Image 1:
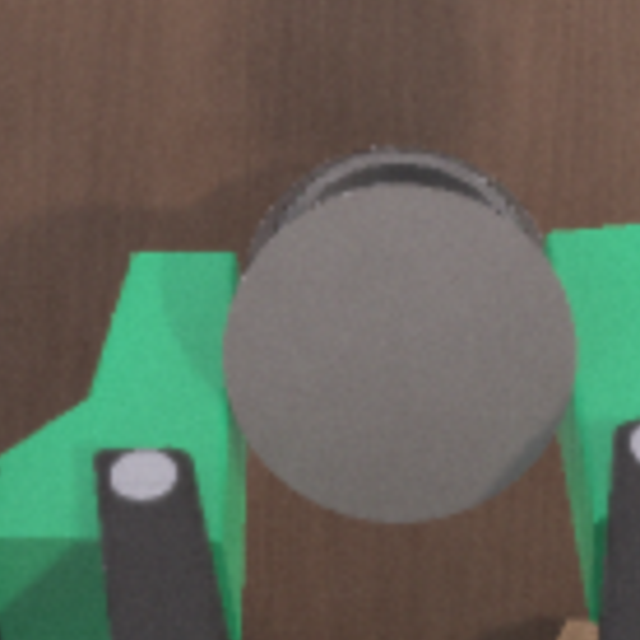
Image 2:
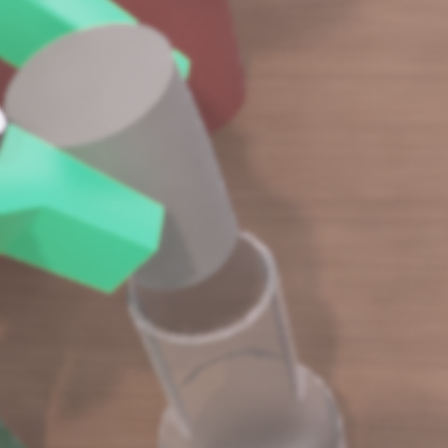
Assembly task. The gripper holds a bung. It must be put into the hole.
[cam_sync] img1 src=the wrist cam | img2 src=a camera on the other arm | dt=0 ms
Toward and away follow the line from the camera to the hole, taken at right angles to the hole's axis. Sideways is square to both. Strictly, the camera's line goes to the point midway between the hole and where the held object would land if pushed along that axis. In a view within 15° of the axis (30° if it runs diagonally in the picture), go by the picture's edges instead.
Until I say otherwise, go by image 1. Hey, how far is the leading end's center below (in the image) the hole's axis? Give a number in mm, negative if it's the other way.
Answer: +2.1

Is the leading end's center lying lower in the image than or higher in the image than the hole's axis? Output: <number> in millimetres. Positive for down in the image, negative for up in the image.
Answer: +2.1

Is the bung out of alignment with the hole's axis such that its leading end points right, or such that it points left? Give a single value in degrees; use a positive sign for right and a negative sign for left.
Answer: -2

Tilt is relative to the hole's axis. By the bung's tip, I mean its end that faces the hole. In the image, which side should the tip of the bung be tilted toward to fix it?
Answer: Right

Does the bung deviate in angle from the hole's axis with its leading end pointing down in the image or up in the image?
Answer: Up

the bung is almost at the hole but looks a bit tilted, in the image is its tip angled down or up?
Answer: its tip is angled up.

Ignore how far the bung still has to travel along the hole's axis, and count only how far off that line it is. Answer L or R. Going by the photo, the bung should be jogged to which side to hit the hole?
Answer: R

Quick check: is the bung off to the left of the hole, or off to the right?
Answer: It's off to the left.

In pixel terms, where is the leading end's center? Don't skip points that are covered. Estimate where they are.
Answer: [384, 302]

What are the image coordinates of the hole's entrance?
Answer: [398, 283]

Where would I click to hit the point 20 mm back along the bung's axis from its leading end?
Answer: [392, 328]

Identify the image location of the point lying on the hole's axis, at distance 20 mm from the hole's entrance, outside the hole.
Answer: [399, 275]

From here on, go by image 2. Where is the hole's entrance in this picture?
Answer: [201, 281]

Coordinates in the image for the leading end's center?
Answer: [180, 242]

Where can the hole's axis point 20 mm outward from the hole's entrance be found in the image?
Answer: [175, 201]

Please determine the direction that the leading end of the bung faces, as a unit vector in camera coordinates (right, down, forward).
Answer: [0.17, 0.52, 0.84]

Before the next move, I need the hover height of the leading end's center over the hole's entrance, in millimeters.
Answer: 8.6

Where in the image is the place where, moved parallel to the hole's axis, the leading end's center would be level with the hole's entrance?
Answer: [191, 275]

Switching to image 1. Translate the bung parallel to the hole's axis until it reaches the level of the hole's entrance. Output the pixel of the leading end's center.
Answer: [384, 304]
